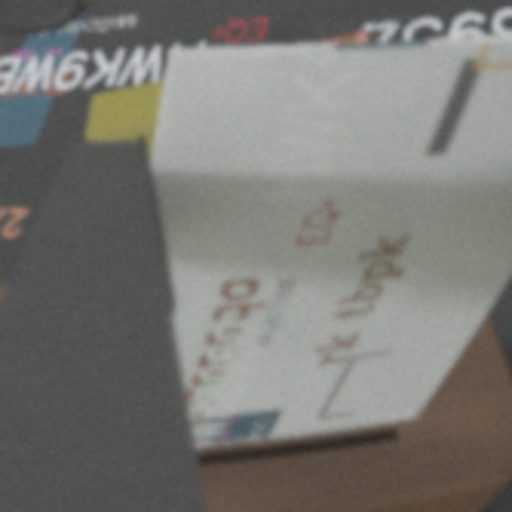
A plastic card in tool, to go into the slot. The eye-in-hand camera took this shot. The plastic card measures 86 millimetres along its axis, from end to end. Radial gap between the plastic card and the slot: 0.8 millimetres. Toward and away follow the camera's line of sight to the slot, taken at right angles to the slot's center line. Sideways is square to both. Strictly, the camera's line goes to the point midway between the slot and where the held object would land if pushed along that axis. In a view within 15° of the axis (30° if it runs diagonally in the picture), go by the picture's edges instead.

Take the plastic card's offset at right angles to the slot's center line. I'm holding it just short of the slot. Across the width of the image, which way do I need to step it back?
To the left.
